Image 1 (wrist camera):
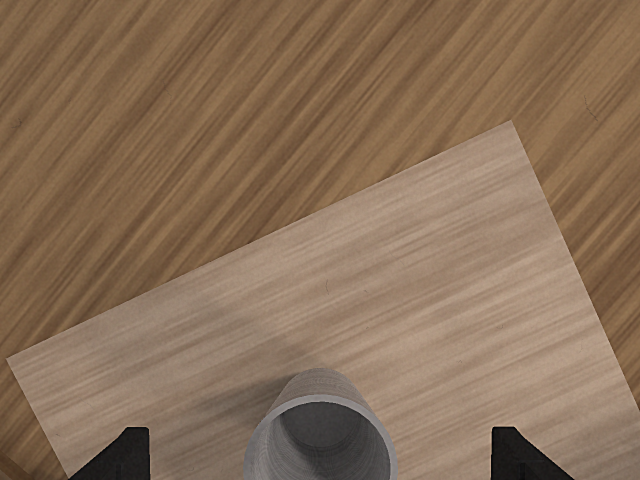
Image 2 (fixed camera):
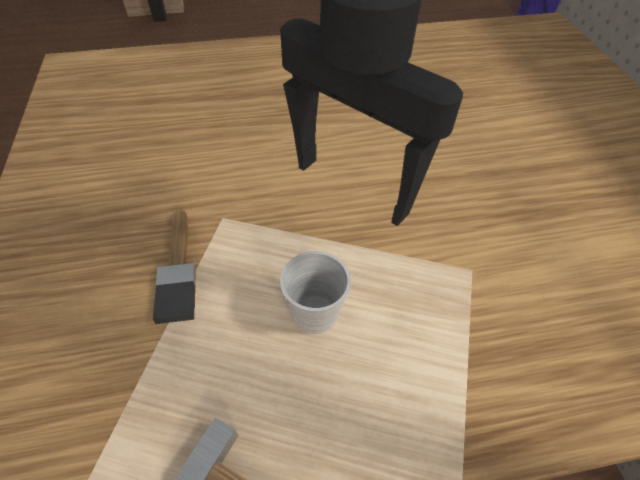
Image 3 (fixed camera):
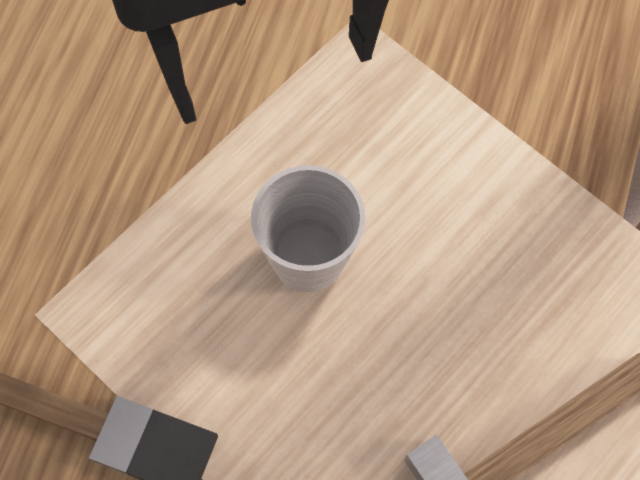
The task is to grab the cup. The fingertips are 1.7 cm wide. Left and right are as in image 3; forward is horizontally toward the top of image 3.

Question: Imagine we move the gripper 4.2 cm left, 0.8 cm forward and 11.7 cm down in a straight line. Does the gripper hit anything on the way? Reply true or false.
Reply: false
